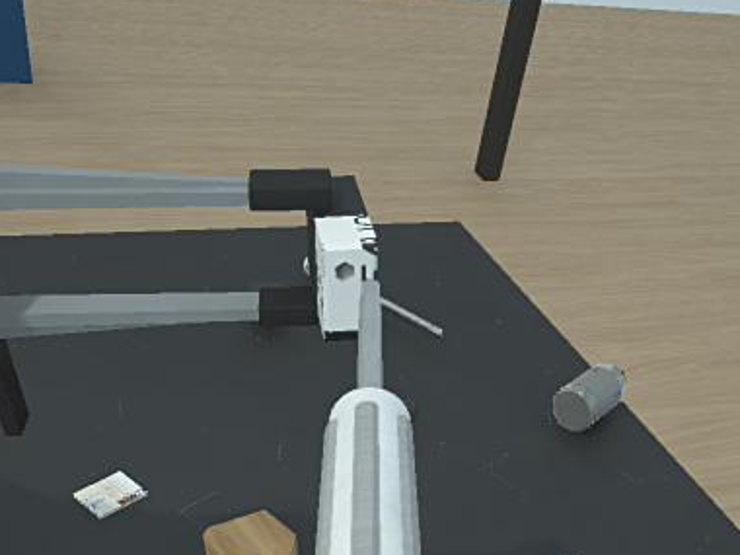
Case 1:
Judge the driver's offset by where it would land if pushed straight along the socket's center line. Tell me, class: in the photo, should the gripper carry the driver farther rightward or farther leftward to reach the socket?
It should carry it farther leftward.

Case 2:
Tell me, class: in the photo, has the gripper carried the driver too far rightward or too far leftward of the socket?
It has carried it too far rightward.

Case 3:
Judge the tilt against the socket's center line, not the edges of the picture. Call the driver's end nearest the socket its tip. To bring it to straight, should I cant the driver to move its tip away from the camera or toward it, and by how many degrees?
Tip toward the camera, 8°

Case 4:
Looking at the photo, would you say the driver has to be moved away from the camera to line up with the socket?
Yes

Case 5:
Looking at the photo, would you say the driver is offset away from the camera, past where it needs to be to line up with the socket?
No

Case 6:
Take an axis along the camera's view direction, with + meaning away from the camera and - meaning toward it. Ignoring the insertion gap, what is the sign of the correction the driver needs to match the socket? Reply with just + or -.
+

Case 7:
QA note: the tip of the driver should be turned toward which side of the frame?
Left

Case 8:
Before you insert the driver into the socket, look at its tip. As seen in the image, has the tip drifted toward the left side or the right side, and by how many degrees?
The right side, 7 degrees

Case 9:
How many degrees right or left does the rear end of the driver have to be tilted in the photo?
7° right.
